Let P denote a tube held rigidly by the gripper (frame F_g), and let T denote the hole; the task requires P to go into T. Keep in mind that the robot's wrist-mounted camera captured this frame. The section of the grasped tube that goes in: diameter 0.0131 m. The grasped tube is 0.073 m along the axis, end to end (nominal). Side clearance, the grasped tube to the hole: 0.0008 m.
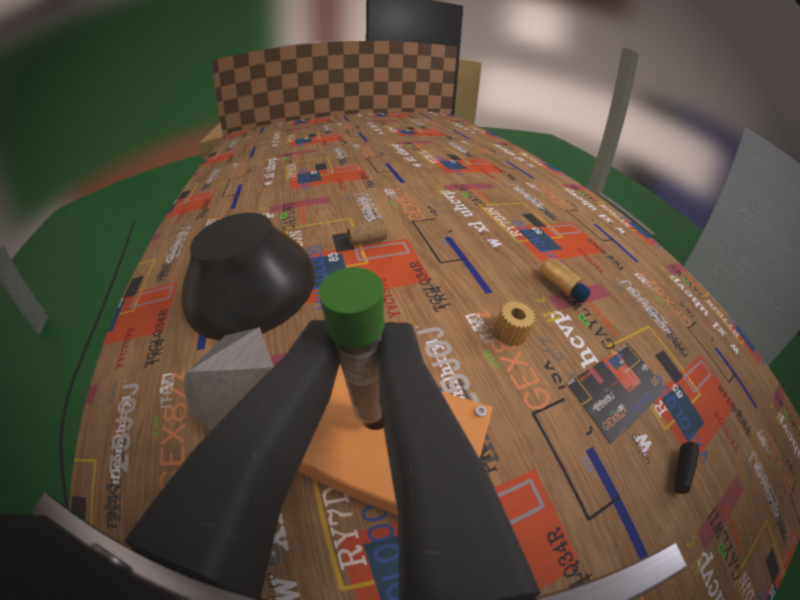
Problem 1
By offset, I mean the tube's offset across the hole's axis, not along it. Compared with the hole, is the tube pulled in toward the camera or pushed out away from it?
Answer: Pulled in
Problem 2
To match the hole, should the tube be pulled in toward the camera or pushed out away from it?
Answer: Pushed out
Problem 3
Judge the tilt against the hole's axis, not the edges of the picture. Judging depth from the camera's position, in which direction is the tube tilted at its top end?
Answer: Toward the camera's position
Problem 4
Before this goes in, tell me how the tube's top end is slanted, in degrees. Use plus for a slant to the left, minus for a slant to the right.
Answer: +2°
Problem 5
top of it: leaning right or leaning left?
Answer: left
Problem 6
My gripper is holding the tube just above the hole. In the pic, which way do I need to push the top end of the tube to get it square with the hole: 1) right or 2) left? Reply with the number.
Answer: 1
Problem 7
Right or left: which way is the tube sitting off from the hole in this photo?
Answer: left
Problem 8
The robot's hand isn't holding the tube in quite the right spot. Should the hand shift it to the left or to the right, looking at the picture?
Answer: It should shift it to the right.
